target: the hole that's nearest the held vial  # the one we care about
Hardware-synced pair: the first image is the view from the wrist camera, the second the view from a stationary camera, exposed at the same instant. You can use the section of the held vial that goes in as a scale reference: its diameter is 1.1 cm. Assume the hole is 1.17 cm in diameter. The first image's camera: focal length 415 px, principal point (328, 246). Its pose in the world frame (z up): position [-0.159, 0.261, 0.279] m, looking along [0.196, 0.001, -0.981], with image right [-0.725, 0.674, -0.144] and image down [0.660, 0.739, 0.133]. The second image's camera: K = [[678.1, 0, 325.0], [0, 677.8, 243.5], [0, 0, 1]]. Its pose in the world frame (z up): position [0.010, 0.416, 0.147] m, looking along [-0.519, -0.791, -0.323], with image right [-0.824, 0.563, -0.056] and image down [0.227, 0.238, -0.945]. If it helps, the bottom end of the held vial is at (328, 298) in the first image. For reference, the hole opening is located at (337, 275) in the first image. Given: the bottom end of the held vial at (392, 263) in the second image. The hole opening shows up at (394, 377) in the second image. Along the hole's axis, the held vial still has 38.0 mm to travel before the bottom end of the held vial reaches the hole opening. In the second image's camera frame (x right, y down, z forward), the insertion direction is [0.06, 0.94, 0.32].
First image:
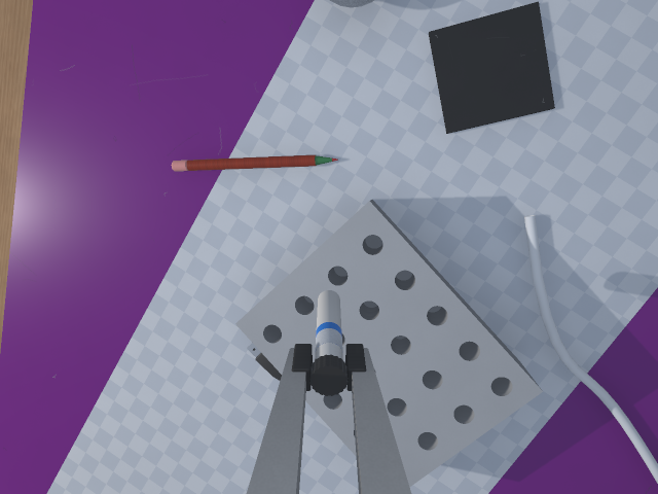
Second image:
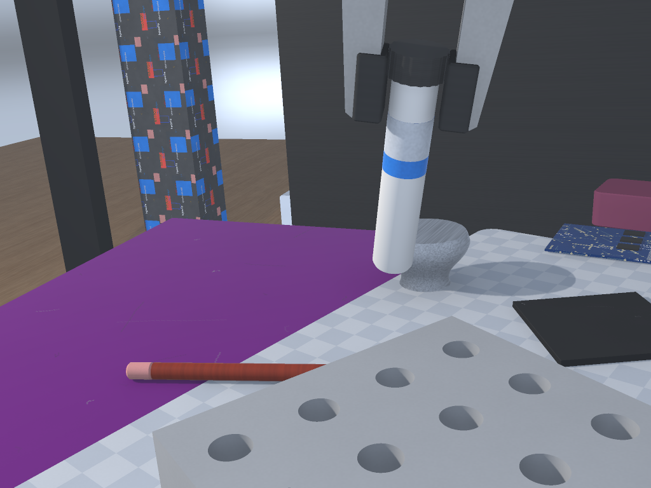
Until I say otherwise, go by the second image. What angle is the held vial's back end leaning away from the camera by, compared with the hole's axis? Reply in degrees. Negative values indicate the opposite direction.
-15

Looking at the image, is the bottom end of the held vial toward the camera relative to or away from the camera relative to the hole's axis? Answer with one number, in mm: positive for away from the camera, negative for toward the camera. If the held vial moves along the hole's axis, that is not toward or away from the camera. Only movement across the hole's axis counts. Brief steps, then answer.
The second image: leading end at (392, 263), hole at (394, 377)
The first image: leading end at (328, 298), hole at (337, 275)
Let g be the gap along the axis, d the offset away from the second image's camera, and s the offset to the right in the second image
s ≈ 0.0 mm
In the second image it looks 30.9 mm out along the axis: 0.86 g + 0.5 d = 30.9
In the first image it looks 12.0 mm out along the axis: 0.24 g - 0.8 d - 0.55 s = 12.0
Solving: g = 38.0 mm, d = -3.6 mm
Final answer: -3.6

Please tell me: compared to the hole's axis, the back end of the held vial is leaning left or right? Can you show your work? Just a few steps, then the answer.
Leading end at (392, 263)
50 mm back along its center line: (414, 90)
If it were straight, that would be at (387, 77)
The difference has a component of 25.5 px right
At about 4.15 px/mm, that's 25.5 / 4.15 = 6.1 mm
Its back end leans asin(6.1 / 50) = 7° that way, so its leading end points left
Final answer: Right
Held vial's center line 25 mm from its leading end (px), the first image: (328, 327)
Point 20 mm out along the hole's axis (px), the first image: (333, 283)
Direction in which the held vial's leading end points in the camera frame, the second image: [-0.05, 0.82, 0.57]
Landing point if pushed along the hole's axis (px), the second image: (395, 384)
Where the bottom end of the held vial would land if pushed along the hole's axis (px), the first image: (338, 282)
